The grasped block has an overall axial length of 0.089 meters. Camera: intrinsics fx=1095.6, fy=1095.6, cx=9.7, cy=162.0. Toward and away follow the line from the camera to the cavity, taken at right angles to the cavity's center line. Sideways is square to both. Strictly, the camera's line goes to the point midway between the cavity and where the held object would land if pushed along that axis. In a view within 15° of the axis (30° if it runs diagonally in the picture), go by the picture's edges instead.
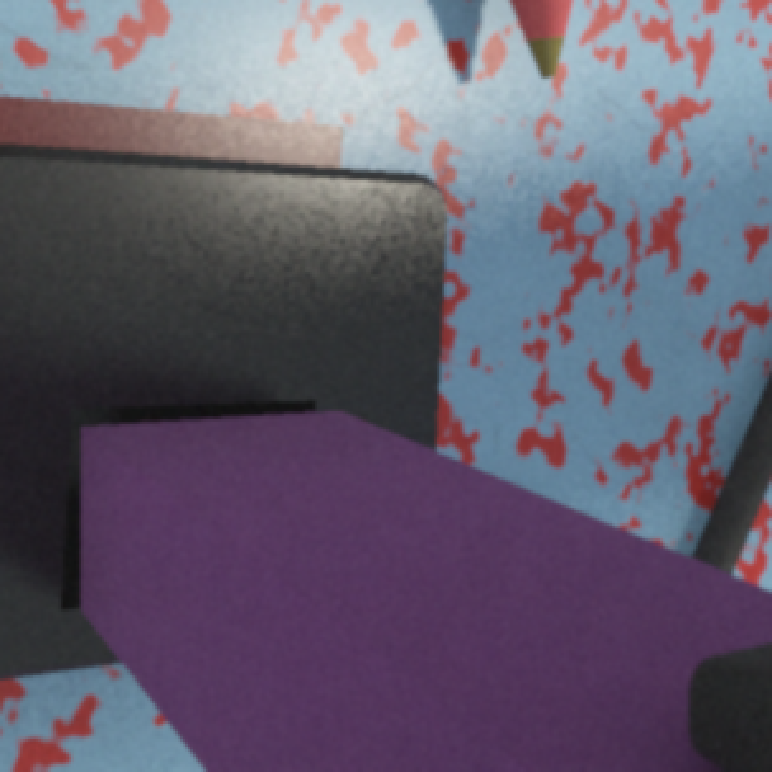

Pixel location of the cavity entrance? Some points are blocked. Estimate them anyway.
[195, 499]
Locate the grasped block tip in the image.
[211, 505]
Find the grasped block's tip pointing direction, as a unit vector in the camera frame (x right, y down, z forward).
[-0.25, 0.00, 0.97]
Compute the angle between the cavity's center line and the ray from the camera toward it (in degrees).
37
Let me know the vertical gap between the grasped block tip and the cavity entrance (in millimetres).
2.3
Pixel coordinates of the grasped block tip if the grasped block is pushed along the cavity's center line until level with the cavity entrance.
[198, 498]
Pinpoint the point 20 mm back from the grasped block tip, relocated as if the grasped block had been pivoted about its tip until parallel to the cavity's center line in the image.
[346, 574]
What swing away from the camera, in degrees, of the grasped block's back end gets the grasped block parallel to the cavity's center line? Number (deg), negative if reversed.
8
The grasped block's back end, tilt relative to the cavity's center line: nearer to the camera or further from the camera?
nearer
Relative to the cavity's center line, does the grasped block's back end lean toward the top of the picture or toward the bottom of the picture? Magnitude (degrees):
5 degrees down
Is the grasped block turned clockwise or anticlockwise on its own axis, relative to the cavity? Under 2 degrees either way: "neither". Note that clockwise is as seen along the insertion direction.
anticlockwise
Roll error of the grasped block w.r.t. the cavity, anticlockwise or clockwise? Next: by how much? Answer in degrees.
3 degrees anticlockwise
